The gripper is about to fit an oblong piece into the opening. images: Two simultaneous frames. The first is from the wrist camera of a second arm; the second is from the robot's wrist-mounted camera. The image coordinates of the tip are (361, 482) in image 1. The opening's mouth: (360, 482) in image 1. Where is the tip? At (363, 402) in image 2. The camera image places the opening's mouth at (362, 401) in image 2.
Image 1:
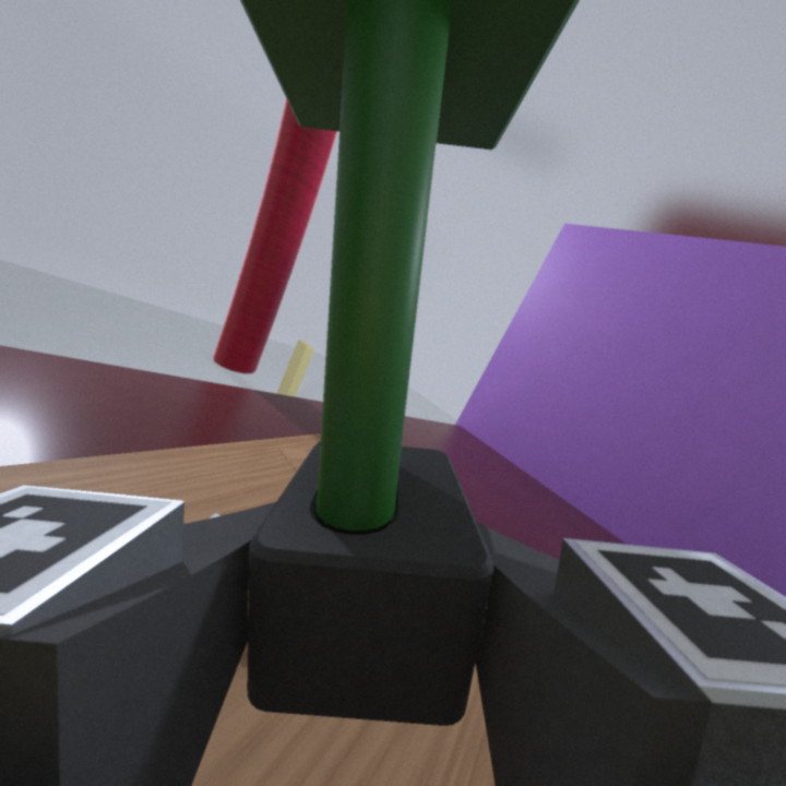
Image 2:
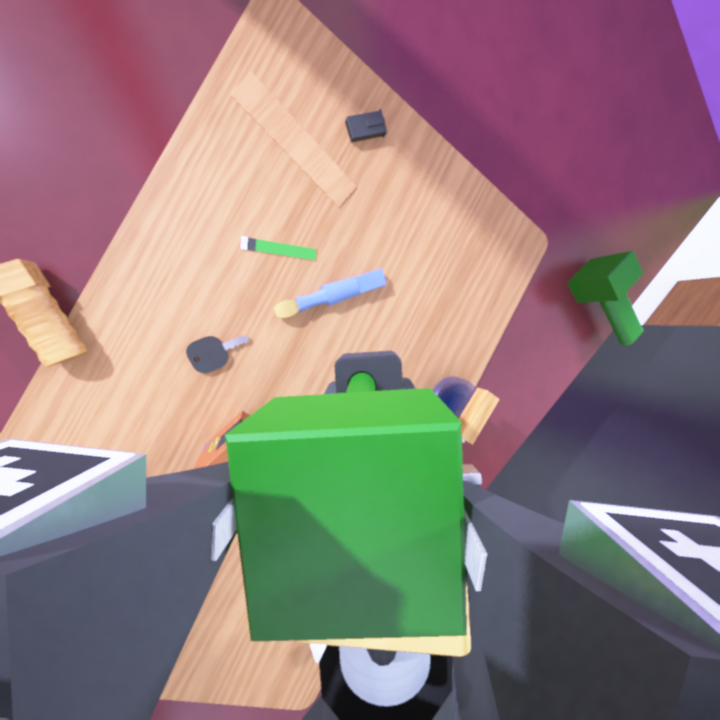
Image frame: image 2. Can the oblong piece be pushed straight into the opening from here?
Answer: Yes. It's lined up and straight, so slide it straight in.
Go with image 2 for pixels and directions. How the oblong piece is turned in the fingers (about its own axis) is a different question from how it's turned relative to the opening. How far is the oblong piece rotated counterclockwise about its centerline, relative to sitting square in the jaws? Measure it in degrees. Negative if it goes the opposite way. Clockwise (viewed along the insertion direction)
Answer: +9
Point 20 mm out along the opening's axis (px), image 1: (369, 376)
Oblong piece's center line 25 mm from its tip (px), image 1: (373, 346)
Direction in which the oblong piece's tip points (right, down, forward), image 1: [-0.10, 0.97, 0.20]
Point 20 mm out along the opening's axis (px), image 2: (361, 413)
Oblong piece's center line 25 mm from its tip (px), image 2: (361, 417)
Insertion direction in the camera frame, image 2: [0.03, -0.12, 0.99]
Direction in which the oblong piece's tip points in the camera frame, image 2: [0.03, -0.12, 0.99]
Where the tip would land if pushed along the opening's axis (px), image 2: (363, 402)
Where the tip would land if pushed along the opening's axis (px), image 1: (360, 483)
